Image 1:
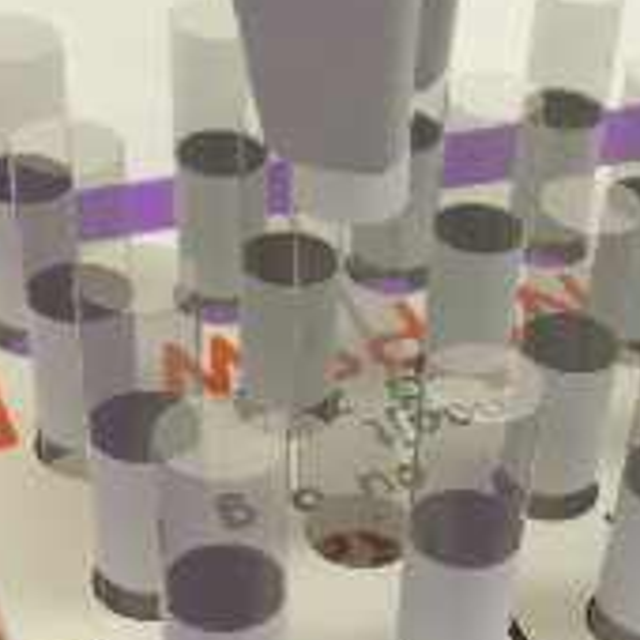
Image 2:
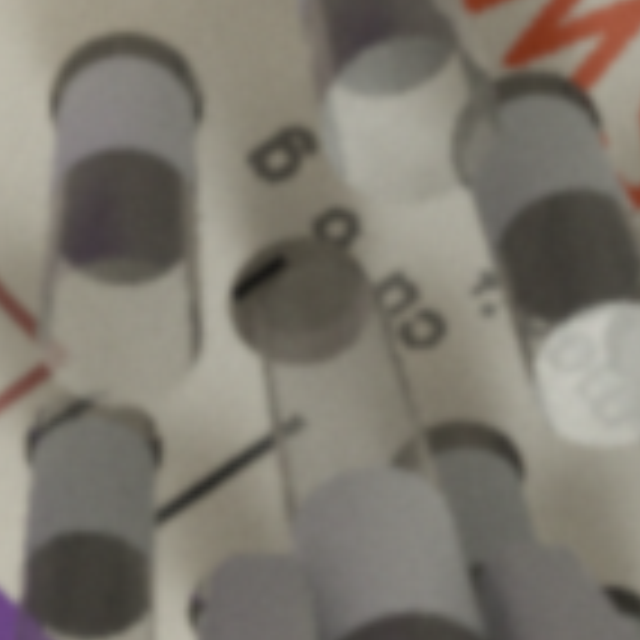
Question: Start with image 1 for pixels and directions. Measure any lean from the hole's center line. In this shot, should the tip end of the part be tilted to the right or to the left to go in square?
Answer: It should be tilted to the left.

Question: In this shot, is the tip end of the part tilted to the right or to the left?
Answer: It's tilted to the right.

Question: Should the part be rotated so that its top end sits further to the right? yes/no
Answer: yes

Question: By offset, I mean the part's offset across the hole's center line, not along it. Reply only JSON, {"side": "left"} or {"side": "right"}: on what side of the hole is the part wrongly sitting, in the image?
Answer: {"side": "left"}

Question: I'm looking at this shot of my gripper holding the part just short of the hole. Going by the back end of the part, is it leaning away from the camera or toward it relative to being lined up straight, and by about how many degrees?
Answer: Away from the camera, 2°

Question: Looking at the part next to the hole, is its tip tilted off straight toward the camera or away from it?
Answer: Its tip is tilted off toward the camera.

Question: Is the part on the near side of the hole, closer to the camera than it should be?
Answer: No
